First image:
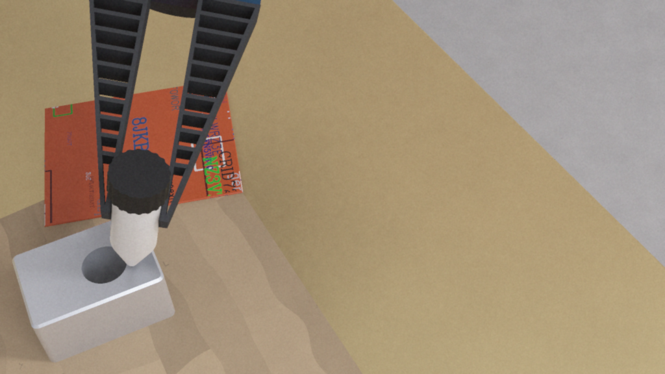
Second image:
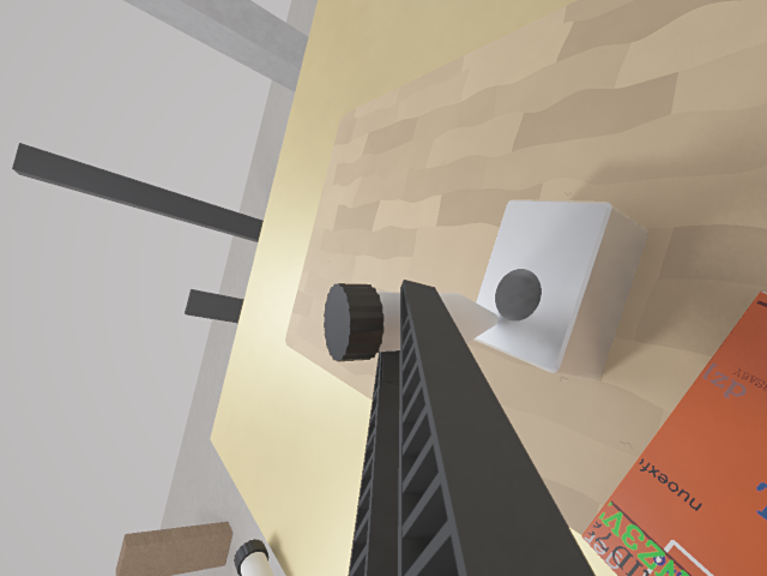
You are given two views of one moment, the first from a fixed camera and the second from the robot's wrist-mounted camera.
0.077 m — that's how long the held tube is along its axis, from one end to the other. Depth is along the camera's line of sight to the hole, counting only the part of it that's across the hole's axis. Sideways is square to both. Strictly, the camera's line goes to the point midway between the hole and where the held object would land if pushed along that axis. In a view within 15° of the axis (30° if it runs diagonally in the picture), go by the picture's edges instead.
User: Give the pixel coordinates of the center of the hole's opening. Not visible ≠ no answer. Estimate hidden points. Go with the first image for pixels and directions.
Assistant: (104, 264)
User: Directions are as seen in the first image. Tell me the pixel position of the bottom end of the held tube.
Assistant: (131, 261)
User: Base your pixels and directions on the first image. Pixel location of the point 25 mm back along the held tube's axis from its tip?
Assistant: (134, 234)
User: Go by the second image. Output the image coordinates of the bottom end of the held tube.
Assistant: (493, 319)
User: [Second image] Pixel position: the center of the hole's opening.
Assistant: (517, 294)
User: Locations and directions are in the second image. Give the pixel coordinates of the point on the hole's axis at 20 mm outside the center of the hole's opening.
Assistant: (488, 285)
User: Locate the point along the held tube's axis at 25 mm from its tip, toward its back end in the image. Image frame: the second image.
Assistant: (448, 320)
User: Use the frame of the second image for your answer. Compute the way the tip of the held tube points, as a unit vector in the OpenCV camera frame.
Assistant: [0.90, 0.02, 0.44]
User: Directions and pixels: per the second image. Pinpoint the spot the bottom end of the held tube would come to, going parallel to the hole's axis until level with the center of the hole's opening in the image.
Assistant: (496, 320)
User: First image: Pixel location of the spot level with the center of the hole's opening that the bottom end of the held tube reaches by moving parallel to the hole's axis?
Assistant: (132, 264)
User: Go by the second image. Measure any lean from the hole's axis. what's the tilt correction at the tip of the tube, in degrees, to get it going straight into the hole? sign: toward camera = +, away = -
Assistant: -8°
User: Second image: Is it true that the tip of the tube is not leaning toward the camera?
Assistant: No
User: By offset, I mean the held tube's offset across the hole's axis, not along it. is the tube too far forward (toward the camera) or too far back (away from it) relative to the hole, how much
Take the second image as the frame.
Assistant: too far back, 6.4 mm
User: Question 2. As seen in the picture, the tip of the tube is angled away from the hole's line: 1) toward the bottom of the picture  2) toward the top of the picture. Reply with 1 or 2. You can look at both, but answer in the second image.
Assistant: 2
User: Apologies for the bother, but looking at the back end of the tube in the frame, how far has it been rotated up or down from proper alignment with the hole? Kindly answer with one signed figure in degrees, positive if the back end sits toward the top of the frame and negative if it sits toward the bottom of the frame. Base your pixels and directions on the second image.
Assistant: -13°
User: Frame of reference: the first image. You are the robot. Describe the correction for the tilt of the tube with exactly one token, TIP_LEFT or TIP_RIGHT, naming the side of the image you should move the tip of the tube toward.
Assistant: TIP_RIGHT
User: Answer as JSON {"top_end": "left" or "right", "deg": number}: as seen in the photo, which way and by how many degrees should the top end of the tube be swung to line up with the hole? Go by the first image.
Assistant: {"top_end": "left", "deg": 13}
